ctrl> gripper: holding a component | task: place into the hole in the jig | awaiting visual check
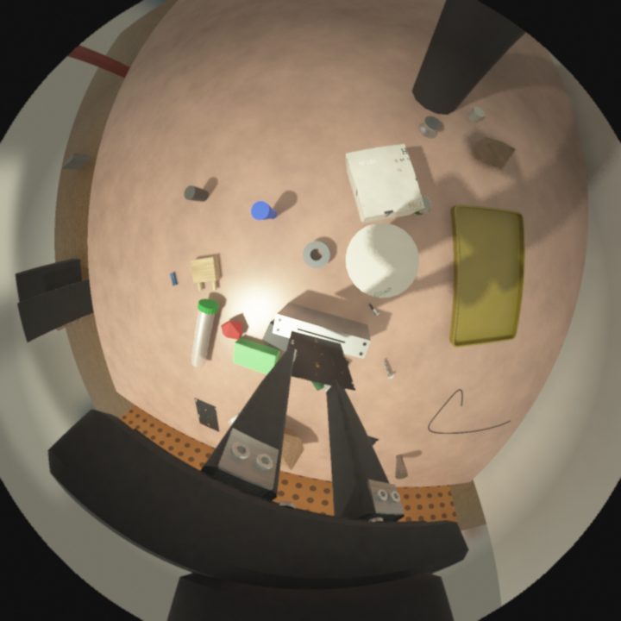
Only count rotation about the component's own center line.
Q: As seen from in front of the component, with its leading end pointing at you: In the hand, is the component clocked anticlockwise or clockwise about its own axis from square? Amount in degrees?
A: 17° clockwise
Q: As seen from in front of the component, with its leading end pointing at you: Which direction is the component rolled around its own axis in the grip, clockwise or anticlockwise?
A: clockwise
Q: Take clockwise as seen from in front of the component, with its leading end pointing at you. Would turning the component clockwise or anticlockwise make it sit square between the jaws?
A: anticlockwise
